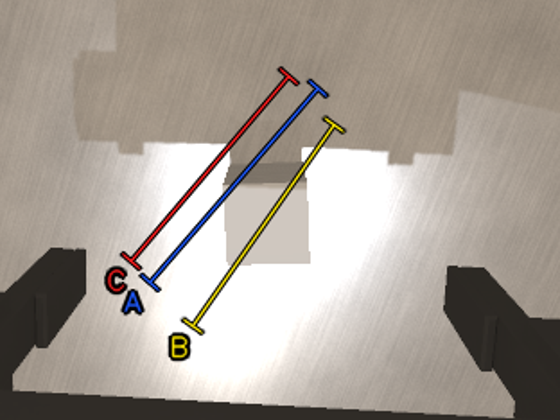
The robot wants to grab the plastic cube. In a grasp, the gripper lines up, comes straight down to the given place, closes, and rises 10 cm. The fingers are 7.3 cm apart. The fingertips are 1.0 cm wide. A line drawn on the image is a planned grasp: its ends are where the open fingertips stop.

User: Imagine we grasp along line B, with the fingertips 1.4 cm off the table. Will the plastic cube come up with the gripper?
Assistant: Yes
